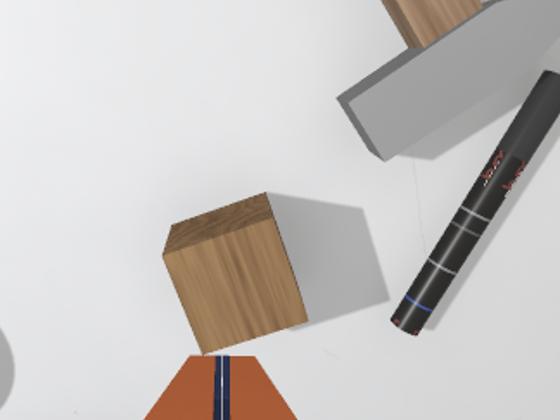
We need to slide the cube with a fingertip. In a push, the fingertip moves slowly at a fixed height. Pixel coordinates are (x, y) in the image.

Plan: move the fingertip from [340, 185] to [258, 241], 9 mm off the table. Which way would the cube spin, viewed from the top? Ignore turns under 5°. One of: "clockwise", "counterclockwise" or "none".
none
